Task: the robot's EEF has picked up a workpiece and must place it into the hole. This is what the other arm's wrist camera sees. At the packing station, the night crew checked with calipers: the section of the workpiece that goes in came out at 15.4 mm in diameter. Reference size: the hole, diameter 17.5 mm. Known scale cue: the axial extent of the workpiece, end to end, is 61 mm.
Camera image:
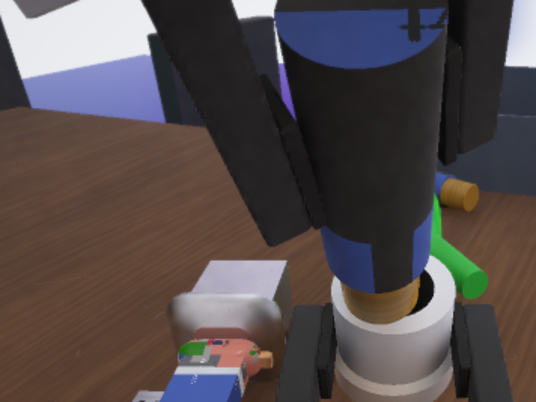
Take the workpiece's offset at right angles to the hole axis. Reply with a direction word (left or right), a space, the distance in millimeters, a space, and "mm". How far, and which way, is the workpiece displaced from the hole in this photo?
left 2.6 mm

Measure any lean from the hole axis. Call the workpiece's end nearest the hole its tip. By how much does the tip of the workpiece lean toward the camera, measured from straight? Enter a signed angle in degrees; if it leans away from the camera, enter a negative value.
-15.0°

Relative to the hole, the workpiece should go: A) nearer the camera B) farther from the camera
B

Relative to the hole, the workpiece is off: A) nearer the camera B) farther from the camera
A

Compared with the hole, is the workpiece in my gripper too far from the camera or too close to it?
It's too close to the camera.
